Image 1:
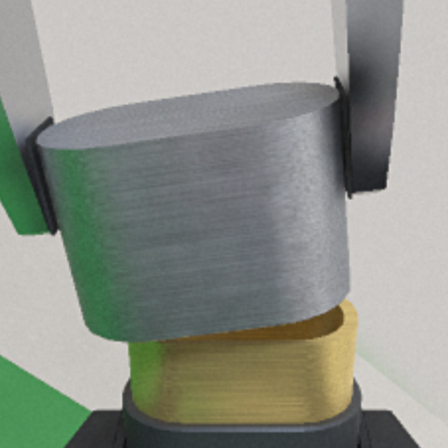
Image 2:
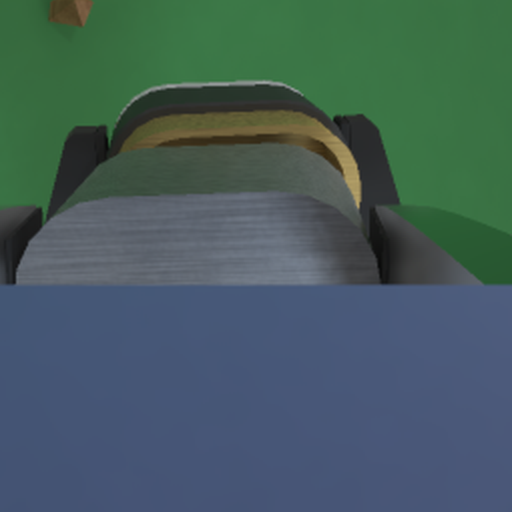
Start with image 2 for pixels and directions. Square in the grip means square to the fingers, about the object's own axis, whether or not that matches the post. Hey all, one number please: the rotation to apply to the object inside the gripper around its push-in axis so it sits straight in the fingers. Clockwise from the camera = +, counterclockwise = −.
2°
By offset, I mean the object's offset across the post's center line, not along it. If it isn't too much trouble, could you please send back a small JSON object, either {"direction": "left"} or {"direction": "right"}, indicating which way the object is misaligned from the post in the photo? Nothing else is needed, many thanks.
{"direction": "left"}
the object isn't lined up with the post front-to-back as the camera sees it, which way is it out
back, away from the camera
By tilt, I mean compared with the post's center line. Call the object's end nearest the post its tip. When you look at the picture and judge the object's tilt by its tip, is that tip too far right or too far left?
The tip is too far right.
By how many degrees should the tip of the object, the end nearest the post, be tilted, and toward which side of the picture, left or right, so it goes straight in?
7° to the left
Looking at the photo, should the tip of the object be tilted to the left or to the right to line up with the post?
To the left.
